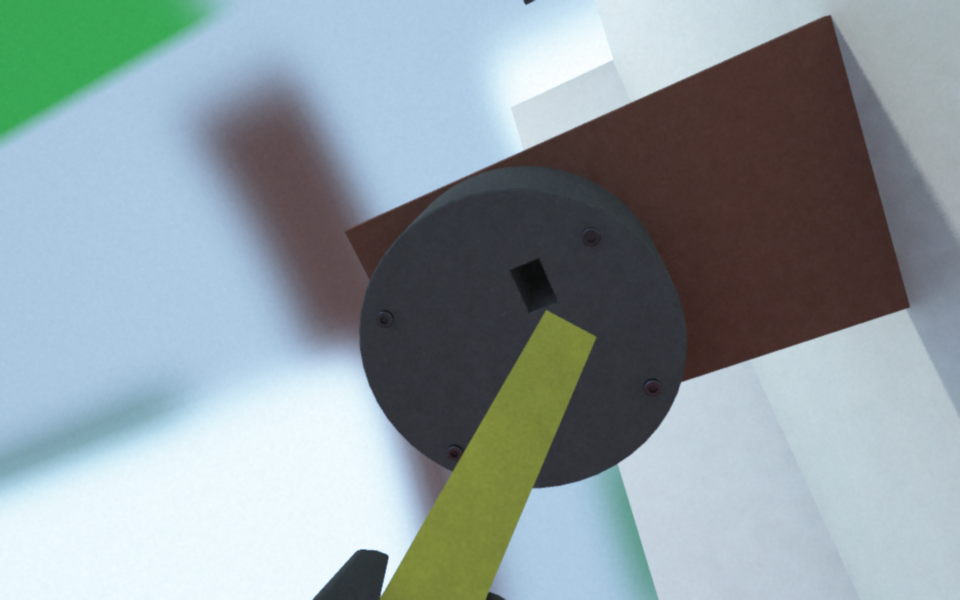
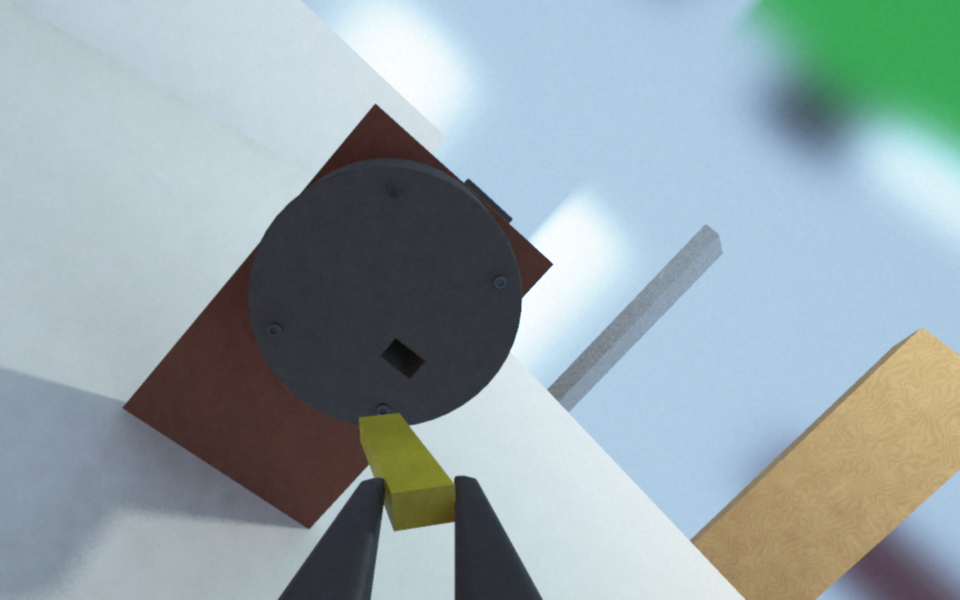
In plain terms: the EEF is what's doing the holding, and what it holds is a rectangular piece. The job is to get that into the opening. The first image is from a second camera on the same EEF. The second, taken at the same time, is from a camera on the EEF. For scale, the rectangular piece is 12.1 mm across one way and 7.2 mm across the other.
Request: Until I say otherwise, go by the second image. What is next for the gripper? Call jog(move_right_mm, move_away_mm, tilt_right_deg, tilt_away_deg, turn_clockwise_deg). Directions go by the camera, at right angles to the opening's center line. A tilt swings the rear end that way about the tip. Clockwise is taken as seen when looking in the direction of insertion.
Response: jog(6.1, -6.4, -8, 16, 43)
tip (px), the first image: (564, 335)
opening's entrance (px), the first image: (533, 286)
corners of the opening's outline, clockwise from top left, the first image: (509, 270), (538, 258), (558, 302), (528, 313)
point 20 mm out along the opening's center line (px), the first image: (530, 312)
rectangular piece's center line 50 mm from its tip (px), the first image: (480, 503)
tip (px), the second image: (380, 427)
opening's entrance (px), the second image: (402, 358)
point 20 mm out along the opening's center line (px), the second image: (402, 381)
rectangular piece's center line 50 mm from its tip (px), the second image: (404, 471)
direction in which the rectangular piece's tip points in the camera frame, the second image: [-0.26, -0.01, 0.96]
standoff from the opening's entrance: 40.2 mm
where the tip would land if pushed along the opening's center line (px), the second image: (384, 374)
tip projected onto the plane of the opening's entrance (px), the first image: (564, 278)
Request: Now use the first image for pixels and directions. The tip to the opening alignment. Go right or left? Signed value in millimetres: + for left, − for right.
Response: 8.3
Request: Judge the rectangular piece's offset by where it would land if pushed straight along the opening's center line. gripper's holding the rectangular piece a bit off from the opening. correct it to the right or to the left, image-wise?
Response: to the left
